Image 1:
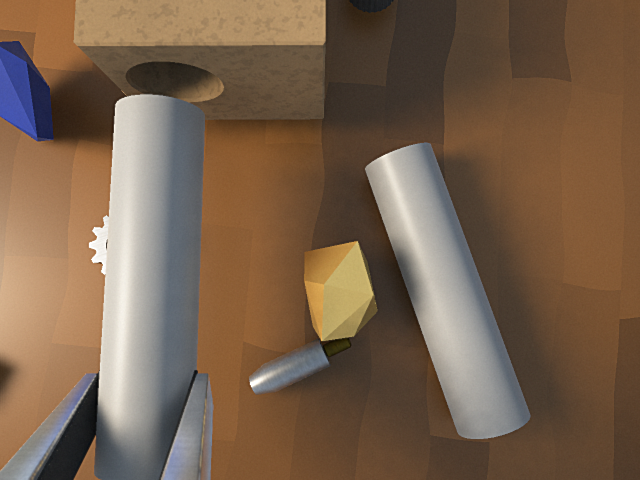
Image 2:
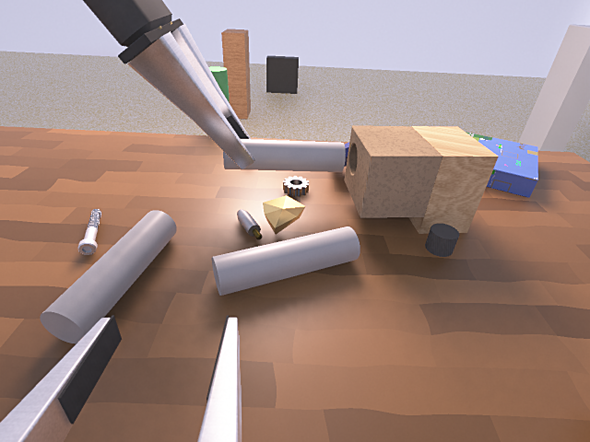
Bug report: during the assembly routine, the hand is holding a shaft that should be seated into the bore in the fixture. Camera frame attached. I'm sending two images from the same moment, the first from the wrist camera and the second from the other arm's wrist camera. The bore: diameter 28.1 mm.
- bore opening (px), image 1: [176, 83]
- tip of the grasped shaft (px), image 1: [161, 113]
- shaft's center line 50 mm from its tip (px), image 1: [154, 269]
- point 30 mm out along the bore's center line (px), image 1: [173, 175]
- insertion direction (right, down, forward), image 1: [-0.01, -0.99, 0.10]
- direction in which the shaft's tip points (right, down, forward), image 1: [0.00, -0.99, 0.13]
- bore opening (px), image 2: [352, 159]
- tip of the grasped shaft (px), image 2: [341, 157]
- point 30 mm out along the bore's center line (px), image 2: [320, 159]
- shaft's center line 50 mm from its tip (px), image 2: [287, 155]
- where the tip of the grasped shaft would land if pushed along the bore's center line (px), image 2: [351, 157]
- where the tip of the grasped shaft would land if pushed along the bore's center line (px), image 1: [162, 84]
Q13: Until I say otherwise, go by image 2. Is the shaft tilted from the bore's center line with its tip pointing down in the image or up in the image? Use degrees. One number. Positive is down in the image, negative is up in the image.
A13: 1.4
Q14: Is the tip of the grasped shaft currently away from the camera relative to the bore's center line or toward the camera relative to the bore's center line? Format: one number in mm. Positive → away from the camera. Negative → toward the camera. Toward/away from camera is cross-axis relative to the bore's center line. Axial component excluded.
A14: 4
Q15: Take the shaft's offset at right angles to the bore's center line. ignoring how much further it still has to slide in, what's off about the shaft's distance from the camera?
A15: it's too far
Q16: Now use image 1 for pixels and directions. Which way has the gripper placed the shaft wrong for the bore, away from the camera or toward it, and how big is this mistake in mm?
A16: Away from the camera, 2 mm.
